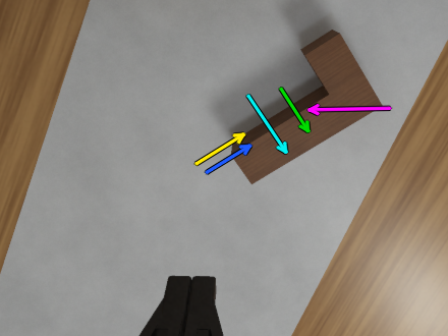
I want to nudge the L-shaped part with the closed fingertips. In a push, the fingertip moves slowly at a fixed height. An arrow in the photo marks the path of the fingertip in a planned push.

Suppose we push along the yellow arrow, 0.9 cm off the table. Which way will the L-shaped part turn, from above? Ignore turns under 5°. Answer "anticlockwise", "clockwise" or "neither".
neither
